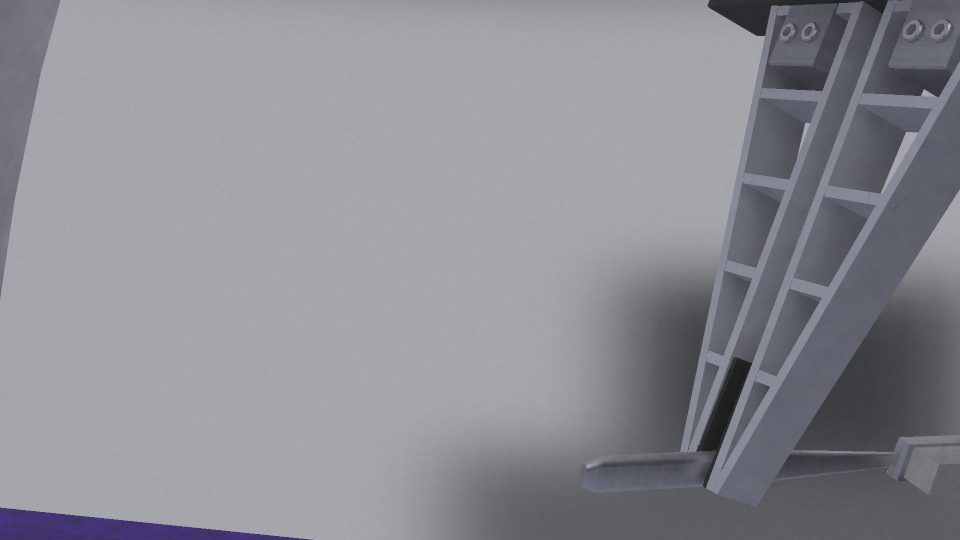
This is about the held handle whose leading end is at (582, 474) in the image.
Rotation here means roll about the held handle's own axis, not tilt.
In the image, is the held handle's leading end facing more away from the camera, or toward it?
Toward

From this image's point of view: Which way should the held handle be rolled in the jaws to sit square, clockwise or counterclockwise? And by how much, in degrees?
11° counterclockwise

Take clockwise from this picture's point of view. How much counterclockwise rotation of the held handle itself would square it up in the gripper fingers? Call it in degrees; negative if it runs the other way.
11
